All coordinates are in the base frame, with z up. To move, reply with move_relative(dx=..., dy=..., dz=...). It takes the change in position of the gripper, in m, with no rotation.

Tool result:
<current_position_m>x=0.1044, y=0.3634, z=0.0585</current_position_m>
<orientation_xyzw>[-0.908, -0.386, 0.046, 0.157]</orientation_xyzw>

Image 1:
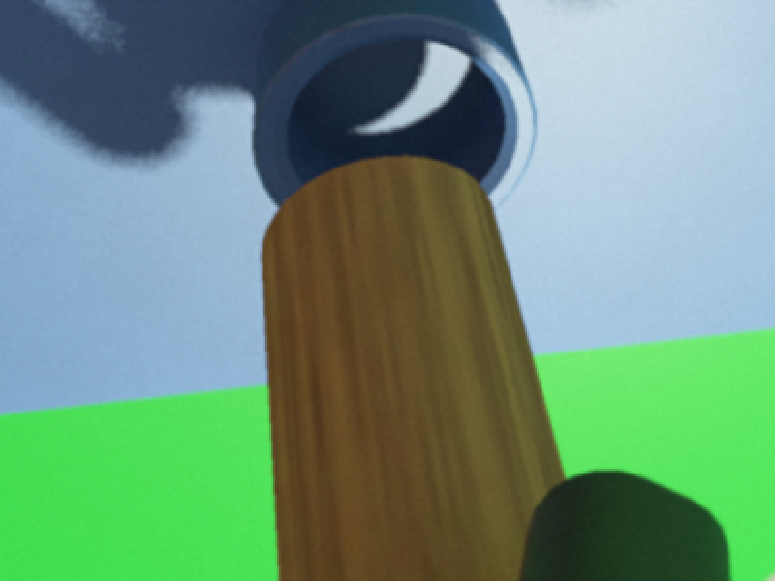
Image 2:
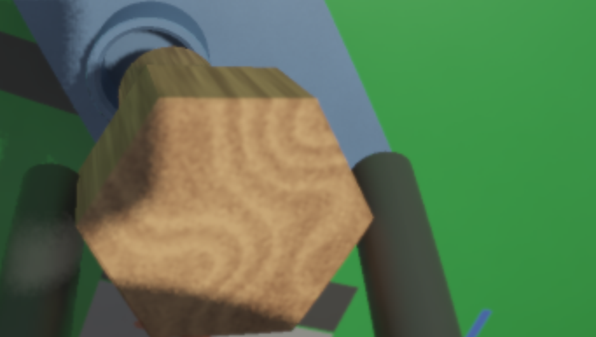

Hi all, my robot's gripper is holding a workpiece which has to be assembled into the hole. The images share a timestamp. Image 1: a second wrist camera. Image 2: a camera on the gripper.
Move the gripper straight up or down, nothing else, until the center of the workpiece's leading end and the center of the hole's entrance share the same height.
move_relative(dx=0.0000, dy=0.0000, dz=-0.0108)
